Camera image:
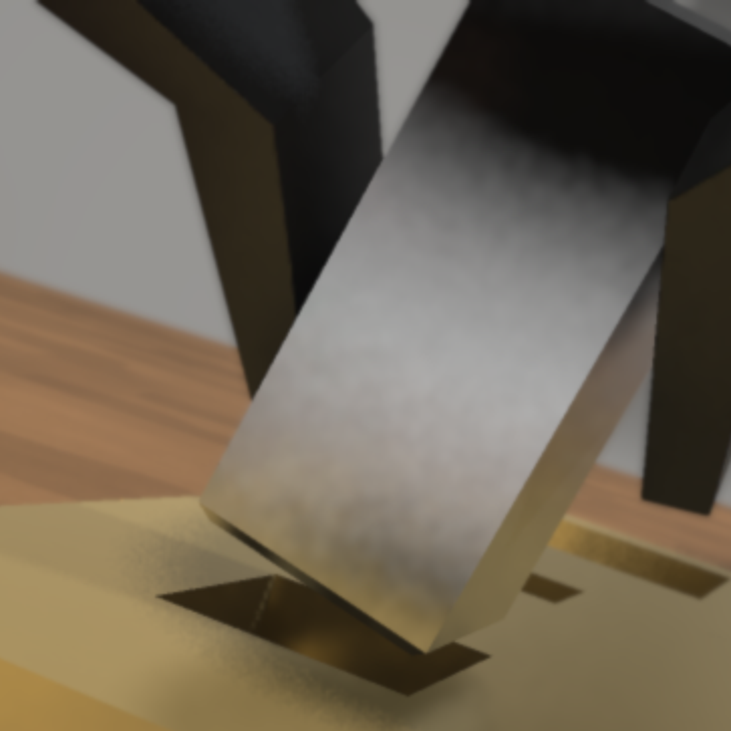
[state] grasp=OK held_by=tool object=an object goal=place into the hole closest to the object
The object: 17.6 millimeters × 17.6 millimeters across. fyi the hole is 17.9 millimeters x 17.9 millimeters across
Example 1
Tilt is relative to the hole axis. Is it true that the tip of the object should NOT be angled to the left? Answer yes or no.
yes
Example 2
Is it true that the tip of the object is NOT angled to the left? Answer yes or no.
no
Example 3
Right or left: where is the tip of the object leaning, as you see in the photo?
left
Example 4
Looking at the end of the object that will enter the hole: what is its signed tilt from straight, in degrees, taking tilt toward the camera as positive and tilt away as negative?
-4°
